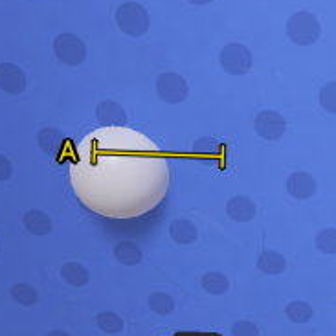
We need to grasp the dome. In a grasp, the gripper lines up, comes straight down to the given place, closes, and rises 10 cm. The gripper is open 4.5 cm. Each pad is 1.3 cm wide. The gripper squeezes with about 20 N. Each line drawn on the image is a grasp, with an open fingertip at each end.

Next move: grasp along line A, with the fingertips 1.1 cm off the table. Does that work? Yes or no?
No
